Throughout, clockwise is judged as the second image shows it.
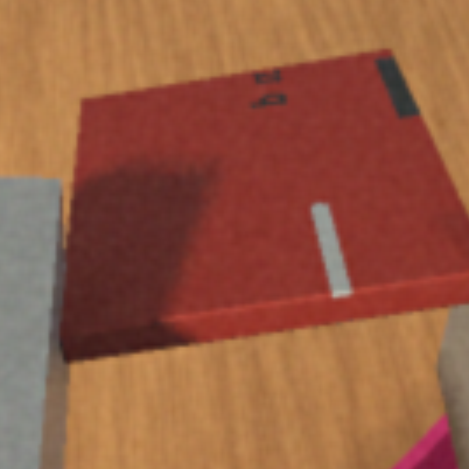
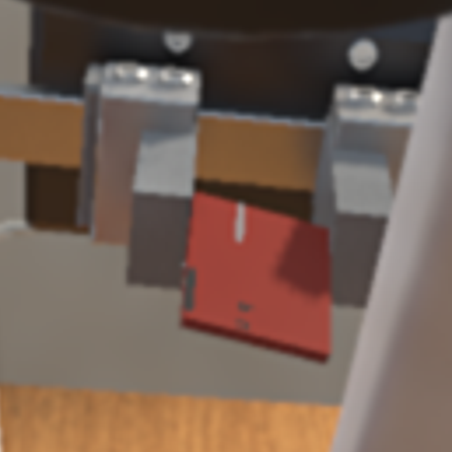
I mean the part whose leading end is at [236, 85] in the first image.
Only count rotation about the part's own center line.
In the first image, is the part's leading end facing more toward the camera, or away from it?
away
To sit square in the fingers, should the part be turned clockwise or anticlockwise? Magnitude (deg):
anticlockwise, 11°
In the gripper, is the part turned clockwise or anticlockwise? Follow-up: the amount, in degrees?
clockwise, 11°
